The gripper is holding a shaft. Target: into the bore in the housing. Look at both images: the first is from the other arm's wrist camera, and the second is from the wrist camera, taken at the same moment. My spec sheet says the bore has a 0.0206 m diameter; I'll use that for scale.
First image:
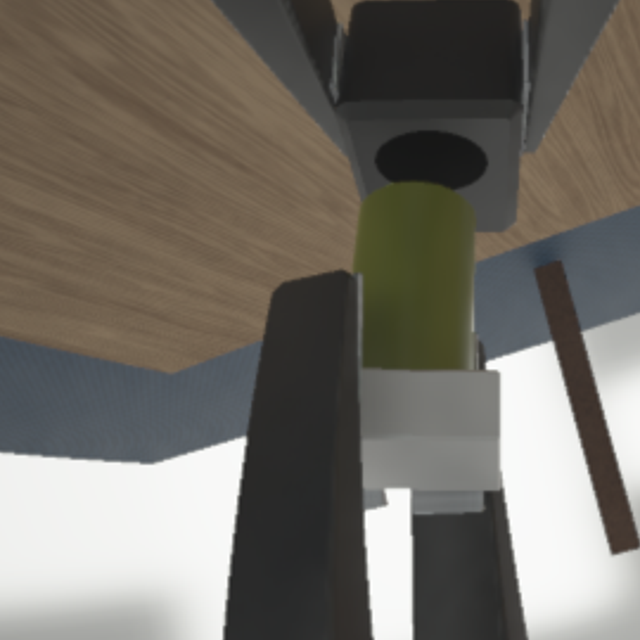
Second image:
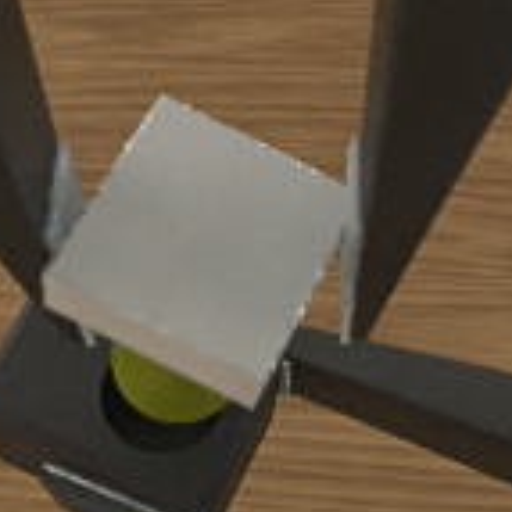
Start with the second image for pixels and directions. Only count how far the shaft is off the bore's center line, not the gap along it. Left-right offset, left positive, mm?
-2.5 mm
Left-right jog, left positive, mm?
2.5 mm
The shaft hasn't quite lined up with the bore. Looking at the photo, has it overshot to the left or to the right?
It has overshot to the right.
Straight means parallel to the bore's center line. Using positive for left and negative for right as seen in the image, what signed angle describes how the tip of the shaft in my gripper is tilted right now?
5°
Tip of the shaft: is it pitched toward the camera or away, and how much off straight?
Away, 2°
